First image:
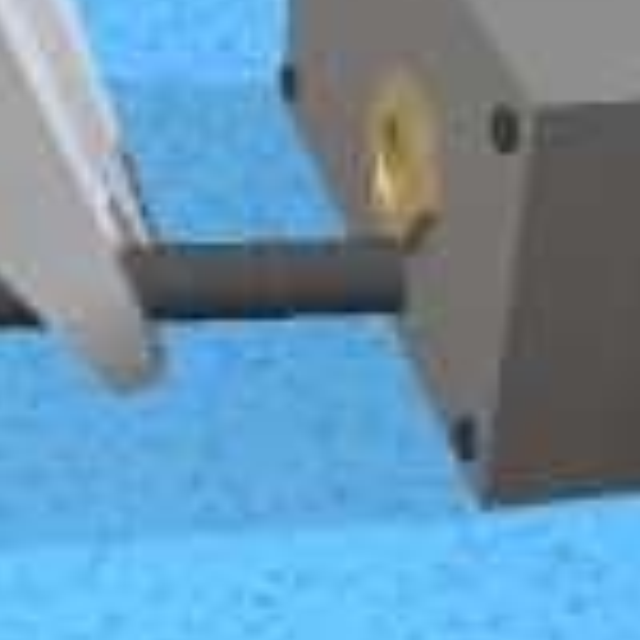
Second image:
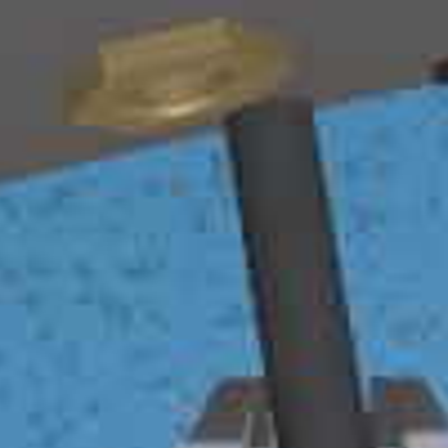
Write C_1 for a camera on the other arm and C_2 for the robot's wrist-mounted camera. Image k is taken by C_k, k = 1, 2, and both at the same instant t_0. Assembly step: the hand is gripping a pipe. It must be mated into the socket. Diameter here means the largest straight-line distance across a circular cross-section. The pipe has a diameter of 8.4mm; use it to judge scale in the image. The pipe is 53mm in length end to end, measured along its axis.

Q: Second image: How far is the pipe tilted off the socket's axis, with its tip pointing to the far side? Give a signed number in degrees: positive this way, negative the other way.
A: 1
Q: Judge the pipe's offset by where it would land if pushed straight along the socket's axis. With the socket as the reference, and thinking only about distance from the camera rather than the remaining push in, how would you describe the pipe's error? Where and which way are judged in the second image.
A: Further from the camera than the target
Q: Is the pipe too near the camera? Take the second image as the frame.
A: No
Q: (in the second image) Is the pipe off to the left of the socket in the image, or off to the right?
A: It's off to the right.
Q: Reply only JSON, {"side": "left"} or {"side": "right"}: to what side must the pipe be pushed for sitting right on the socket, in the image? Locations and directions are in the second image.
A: {"side": "left"}
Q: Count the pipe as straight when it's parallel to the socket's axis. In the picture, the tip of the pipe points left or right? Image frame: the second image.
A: right
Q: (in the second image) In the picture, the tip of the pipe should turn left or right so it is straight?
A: left
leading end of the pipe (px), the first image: [397, 275]
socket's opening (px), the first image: [390, 164]
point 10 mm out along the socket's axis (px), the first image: [301, 170]
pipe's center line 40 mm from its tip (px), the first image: [26, 289]
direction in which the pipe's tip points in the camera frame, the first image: [0.97, -0.03, 0.25]
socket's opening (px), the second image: [179, 95]
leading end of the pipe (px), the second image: [267, 112]
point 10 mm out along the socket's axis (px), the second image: [203, 205]
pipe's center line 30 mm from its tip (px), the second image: [321, 430]
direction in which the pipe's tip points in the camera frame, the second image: [-0.17, -0.97, 0.16]
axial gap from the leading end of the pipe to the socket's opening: 0.04 cm
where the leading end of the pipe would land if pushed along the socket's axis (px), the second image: [266, 108]
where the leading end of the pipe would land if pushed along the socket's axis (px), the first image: [401, 275]
